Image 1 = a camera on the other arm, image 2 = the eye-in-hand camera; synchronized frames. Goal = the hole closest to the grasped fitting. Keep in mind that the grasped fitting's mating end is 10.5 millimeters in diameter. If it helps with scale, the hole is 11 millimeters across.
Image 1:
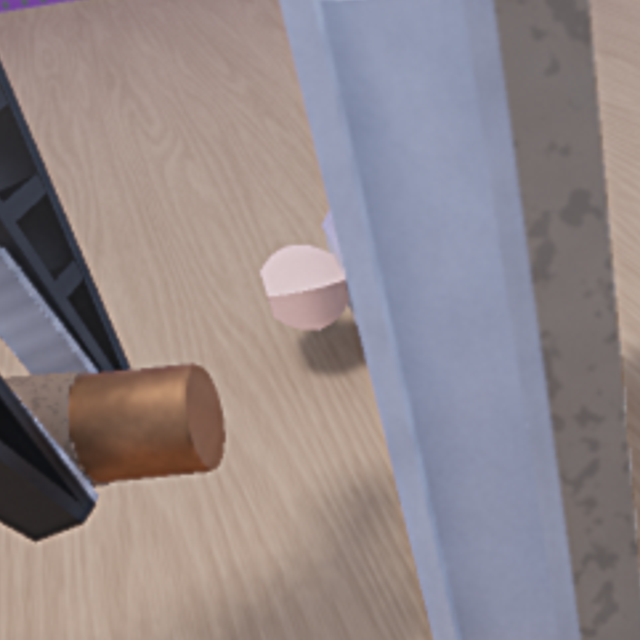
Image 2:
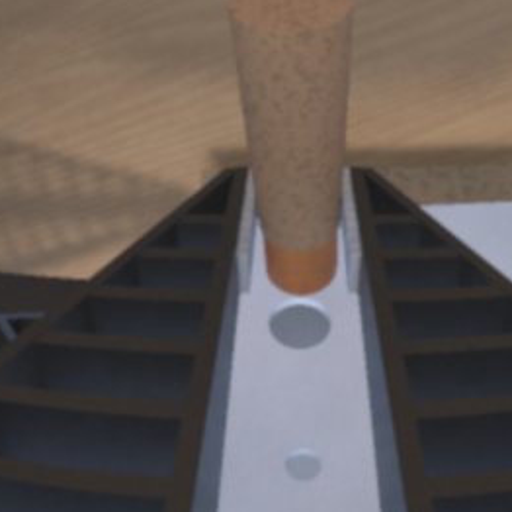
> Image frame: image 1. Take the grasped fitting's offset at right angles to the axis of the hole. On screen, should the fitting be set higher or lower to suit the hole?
lower
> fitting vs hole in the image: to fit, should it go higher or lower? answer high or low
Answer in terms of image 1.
low
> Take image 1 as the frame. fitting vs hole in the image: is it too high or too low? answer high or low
high
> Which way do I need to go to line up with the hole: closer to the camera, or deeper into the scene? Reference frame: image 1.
Deeper into the scene.
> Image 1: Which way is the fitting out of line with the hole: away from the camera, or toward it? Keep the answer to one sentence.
It is out of line toward the camera.
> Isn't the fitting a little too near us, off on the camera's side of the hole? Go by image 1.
Yes
